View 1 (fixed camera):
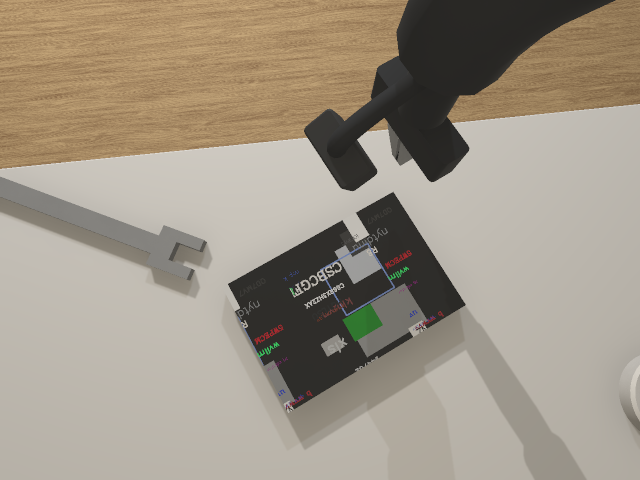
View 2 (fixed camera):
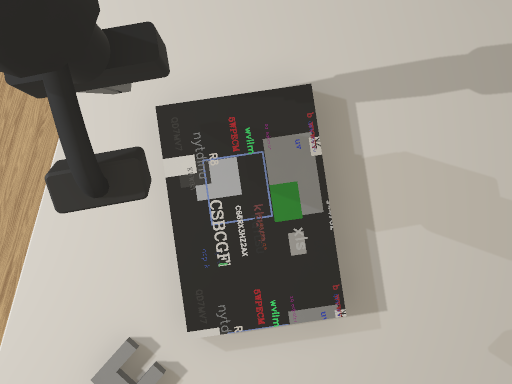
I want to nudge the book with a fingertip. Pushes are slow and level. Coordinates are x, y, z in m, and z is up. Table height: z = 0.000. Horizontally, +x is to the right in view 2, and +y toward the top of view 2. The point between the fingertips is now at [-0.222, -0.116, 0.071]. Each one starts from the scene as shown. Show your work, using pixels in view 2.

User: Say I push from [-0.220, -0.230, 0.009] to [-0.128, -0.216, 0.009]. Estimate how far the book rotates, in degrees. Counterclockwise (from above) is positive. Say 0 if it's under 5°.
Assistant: Center of mass: [250, 210]
Path: [140, 225] to [237, 211]
Looking along the push, its line passes 0.001 m left of the center of mass.
That leaves almost no lever to turn it.
Answer: 0

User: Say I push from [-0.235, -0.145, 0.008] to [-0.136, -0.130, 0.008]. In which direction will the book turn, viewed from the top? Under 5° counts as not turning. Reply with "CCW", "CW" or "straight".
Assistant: Center of mass: [250, 210]
Path: [125, 135] to [229, 120]
Looking along the push, its line passes 0.087 m left of the center of mass.
Pushing on the left turns it clockwise.
Answer: CW

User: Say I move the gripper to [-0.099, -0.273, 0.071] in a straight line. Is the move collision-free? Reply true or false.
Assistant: Path of the gripper's tip: [122, 89] to [271, 281]
Height above the table: 0.071 m to 0.071 m
Nothing is in the way.
Answer: true

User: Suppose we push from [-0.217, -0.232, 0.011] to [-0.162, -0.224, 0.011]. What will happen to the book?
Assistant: Center of mass: [250, 210]
Path: [143, 228] to [201, 219]
Looking along the push, its line passes 0.002 m right of the center of mass.
That leaves almost no lever to turn it.
Answer: It slides along with almost no turn.

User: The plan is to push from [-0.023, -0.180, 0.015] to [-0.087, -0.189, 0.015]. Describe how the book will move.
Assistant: Center of mass: [250, 210]
Path: [349, 171] to [281, 181]
Looking along the push, its line passes 0.022 m right of the center of mass.
Pushing on the right turns it counterclockwise.
Answer: It slides, and turns counterclockwise by about 10° (seen from above).
